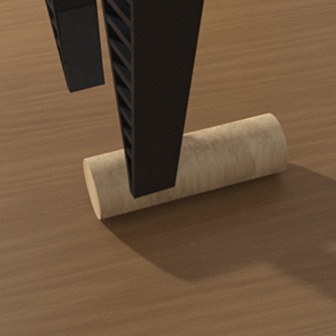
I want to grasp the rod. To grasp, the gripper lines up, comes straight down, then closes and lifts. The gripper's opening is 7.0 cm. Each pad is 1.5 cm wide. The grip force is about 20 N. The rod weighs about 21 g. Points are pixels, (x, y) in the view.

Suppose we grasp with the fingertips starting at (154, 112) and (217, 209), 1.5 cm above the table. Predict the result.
It's held firmly, and lifts cleanly.
